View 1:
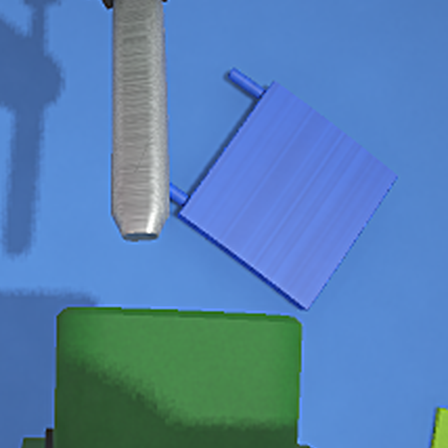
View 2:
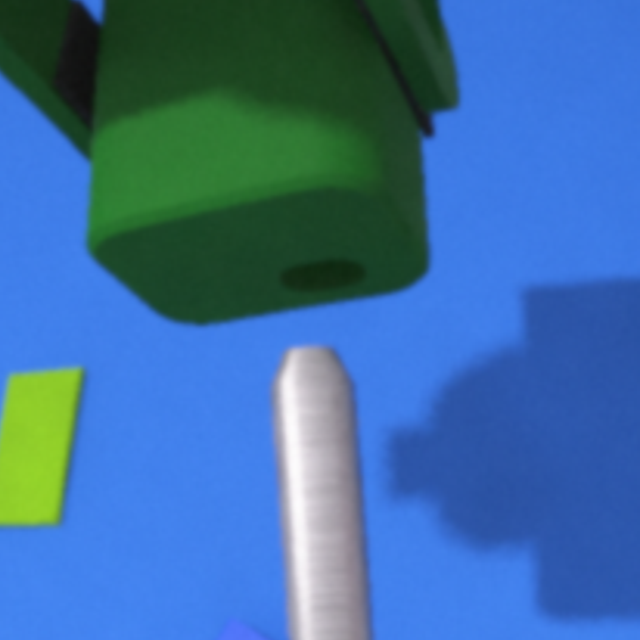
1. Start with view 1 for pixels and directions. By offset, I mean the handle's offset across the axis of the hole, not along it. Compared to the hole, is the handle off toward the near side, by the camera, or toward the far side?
Toward the near side, 5 mm.
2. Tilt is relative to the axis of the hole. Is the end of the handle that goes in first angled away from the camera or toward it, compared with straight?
toward
